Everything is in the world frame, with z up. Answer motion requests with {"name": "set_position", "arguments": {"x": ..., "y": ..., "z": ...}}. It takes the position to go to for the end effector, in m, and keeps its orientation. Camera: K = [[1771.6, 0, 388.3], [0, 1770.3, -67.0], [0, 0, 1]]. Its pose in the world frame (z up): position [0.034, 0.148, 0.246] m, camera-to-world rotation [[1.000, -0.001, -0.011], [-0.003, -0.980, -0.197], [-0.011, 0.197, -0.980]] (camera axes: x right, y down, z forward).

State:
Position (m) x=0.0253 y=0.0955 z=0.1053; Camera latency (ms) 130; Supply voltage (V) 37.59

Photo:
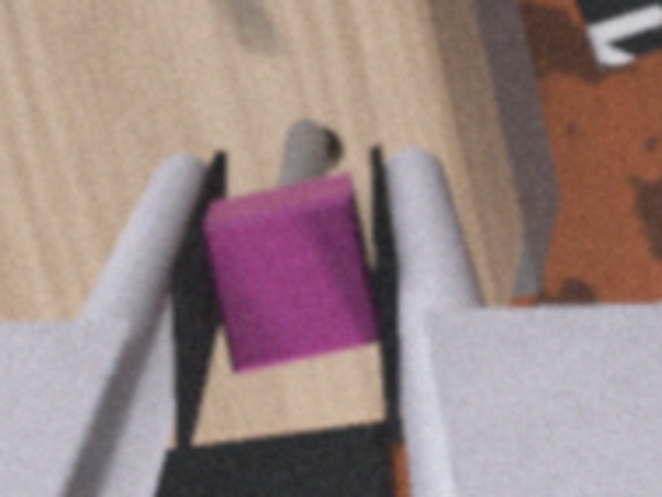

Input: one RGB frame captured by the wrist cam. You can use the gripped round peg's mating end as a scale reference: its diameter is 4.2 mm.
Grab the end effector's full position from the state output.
x=0.0253 y=0.0955 z=0.1053
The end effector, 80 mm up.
{"name": "set_position", "arguments": {"x": 0.0253, "y": 0.0955, "z": 0.1853}}
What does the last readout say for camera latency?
130 ms
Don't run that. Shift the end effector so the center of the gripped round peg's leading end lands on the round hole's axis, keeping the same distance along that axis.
{"name": "set_position", "arguments": {"x": 0.0253, "y": 0.0923, "z": 0.1052}}
